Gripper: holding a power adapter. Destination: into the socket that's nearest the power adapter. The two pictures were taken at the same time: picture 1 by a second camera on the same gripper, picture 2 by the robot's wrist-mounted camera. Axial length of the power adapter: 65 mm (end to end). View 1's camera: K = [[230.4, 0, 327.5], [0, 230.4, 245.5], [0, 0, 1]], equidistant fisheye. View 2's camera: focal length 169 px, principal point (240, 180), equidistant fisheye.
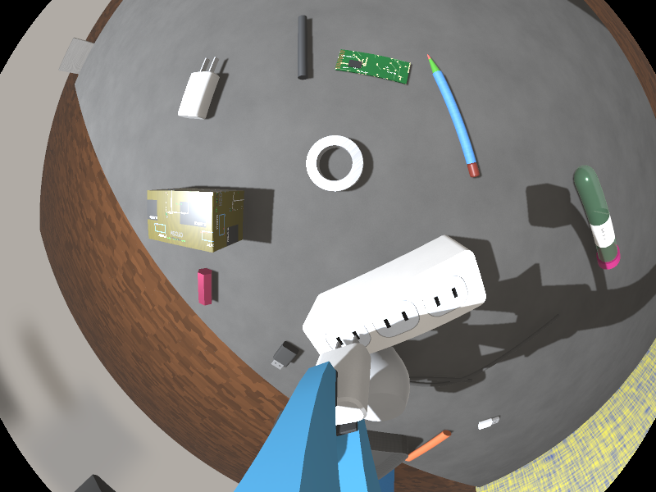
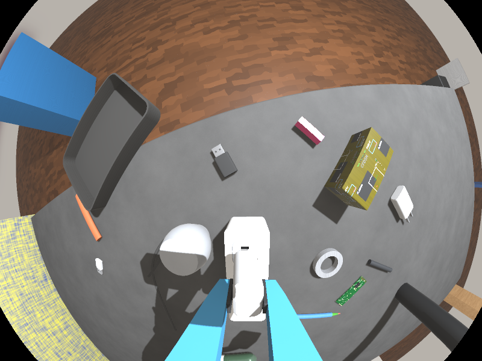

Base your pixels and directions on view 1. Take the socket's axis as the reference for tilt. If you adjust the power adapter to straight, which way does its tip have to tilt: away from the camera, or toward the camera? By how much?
Toward the camera, 4 degrees
